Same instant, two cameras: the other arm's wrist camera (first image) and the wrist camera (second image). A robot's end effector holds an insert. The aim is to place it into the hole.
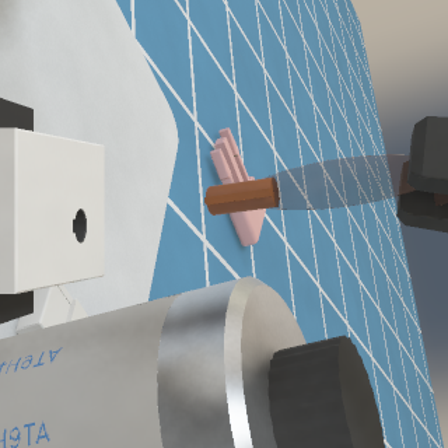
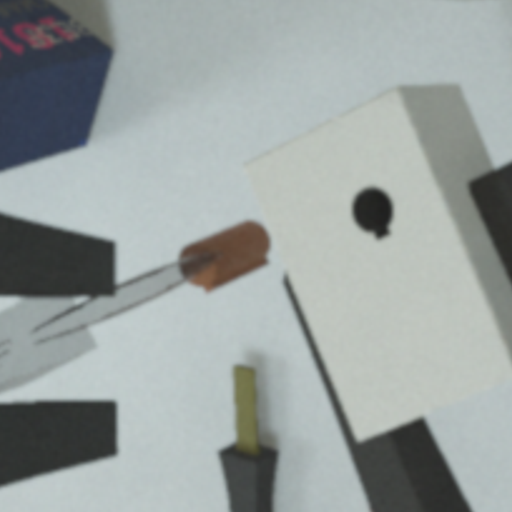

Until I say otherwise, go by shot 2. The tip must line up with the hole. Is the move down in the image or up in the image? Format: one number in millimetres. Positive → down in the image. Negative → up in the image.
-0.8

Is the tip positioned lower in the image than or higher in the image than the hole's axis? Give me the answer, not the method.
lower

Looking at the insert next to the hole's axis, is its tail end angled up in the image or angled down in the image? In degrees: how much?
down, 7.8 deg

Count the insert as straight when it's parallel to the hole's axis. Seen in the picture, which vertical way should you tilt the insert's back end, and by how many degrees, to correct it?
Up, 7.8°

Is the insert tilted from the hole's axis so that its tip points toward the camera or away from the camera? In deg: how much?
toward, 5.7 deg

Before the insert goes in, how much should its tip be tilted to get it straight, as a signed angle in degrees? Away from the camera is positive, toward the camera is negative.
+5.7°

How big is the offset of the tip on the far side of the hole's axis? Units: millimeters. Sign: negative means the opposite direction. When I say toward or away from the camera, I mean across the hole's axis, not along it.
3.4

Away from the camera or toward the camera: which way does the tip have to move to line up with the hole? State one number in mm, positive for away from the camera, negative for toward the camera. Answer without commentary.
-3.4
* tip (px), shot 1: [210, 201]
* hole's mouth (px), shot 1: [80, 225]
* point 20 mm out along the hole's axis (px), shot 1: [218, 226]
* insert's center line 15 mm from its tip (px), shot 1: [316, 186]
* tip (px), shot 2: [253, 240]
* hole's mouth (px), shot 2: [372, 210]
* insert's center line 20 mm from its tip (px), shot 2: [123, 297]
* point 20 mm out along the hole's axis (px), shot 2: [278, 227]
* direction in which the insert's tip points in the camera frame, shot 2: [0.46, -0.30, 0.84]
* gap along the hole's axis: 19.0 mm
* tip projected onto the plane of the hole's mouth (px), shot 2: [344, 222]
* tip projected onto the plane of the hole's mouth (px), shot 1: [81, 201]

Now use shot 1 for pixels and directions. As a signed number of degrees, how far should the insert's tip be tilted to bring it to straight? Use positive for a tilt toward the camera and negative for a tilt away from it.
+6.3°

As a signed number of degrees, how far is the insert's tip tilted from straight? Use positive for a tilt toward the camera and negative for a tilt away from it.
-6.3°
